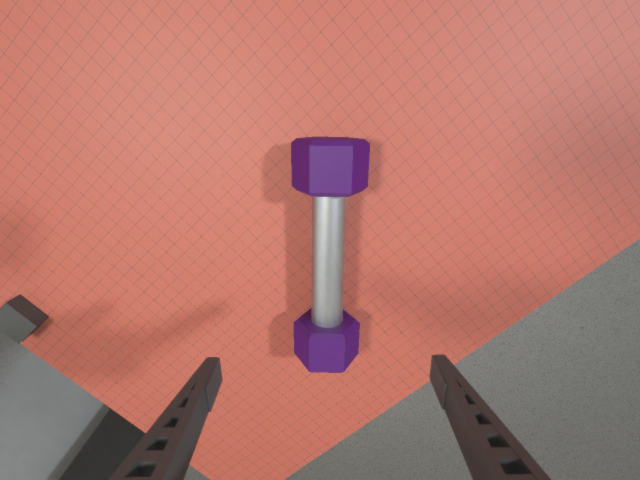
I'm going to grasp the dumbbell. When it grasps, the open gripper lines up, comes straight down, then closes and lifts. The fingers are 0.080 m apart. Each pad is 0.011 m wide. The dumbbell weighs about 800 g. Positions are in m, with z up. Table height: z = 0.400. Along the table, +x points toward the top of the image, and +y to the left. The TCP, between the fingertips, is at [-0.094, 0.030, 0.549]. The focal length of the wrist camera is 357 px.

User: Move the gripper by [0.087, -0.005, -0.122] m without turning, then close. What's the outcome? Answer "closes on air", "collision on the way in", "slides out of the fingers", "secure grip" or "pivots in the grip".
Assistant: closes on air

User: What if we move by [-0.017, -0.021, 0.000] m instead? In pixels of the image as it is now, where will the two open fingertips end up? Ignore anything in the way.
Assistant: [278, 405] and [478, 403]

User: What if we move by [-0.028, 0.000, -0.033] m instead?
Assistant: [244, 371] and [405, 369]

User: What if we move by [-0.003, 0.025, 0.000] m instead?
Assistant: [157, 375] and [363, 373]

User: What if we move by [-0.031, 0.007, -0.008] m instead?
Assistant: [217, 415] and [402, 413]
